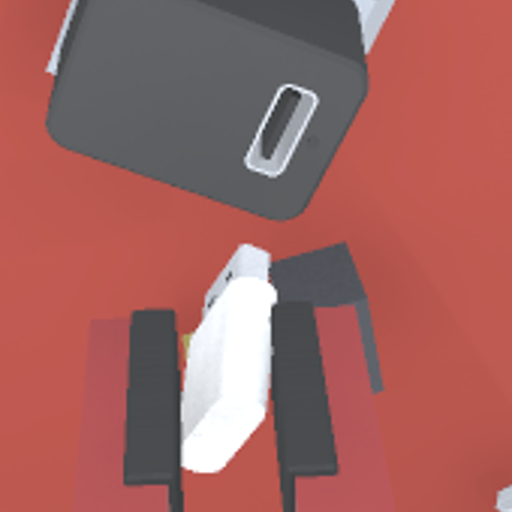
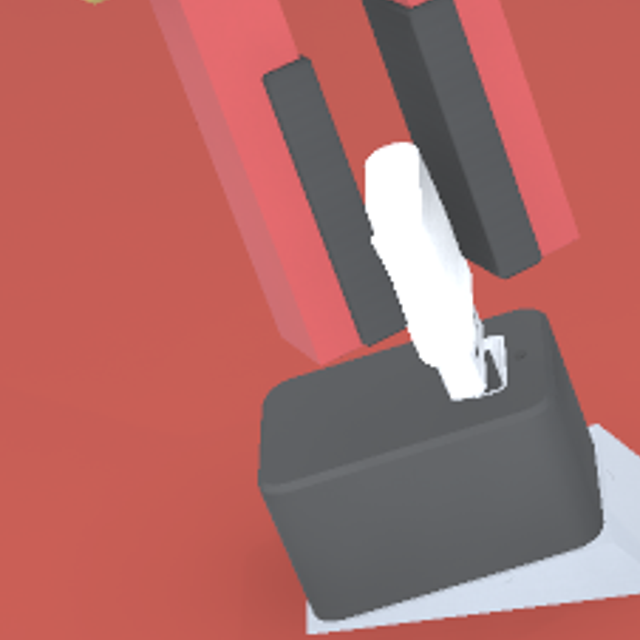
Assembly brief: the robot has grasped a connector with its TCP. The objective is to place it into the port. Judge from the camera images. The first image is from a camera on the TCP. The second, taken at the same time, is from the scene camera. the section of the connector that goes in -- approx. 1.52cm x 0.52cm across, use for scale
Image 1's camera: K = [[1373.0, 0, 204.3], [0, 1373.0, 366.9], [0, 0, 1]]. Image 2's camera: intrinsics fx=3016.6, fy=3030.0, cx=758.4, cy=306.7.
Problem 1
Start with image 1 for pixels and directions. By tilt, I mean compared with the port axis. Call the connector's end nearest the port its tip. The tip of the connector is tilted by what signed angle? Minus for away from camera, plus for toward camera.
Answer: +10°
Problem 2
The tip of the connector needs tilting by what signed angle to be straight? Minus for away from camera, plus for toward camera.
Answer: -10°
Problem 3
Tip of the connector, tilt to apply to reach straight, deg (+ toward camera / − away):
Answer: -10°
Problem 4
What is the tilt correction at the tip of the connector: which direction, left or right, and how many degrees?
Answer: Left, 5°
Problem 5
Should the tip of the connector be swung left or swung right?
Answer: It should be swung left.
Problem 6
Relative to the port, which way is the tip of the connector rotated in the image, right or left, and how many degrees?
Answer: Right, 5 degrees
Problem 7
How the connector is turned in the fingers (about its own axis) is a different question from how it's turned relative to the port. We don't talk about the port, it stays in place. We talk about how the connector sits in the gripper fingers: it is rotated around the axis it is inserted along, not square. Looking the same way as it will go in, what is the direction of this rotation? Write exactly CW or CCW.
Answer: CW
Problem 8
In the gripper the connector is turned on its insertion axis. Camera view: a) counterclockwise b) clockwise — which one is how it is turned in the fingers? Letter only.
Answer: b
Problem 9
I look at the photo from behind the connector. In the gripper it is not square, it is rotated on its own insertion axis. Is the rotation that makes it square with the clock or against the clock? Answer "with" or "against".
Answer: against
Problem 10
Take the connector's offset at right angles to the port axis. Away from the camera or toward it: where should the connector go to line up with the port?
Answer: Toward it
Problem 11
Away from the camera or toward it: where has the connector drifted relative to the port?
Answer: Away from it
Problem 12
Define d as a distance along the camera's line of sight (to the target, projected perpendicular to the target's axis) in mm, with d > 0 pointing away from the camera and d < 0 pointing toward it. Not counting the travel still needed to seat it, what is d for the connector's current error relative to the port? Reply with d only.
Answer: 18.9
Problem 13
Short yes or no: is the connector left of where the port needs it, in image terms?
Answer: Yes
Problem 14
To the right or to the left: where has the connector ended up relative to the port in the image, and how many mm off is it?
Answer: To the left, 7.4 mm
